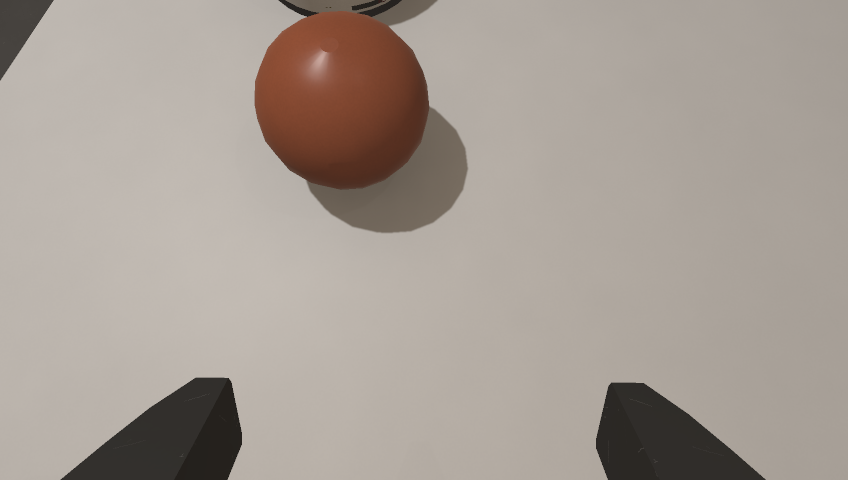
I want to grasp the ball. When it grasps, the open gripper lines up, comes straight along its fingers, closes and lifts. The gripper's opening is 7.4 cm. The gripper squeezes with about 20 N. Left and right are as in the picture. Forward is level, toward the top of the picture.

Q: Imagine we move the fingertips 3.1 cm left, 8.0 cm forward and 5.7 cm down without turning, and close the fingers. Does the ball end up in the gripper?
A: No.

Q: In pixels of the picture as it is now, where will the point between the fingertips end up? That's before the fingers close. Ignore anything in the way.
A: [334, 178]
